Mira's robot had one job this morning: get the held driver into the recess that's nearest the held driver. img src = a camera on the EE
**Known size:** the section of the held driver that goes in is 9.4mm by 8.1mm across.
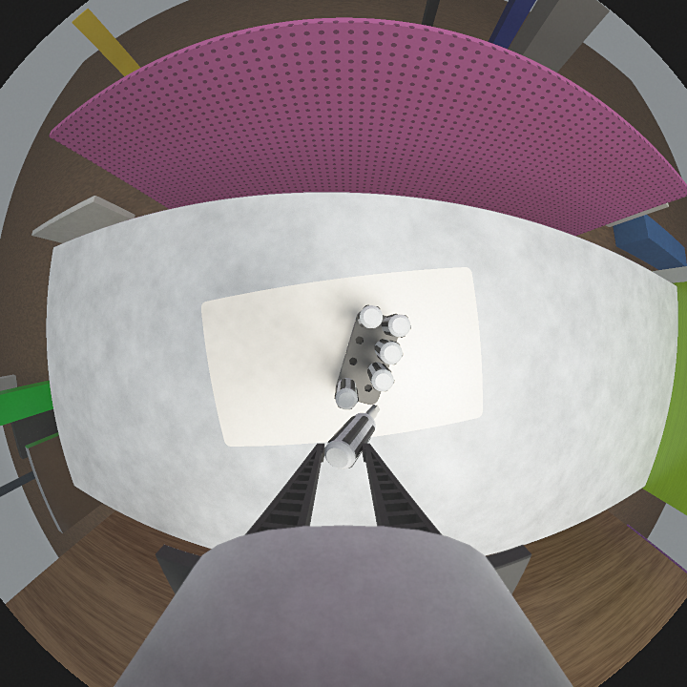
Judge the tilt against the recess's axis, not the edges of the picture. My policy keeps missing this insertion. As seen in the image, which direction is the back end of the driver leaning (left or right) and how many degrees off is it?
Left, 20 degrees

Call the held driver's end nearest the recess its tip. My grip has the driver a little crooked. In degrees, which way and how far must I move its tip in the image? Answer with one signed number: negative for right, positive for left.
20°

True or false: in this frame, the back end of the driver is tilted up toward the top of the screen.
False

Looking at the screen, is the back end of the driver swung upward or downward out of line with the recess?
downward
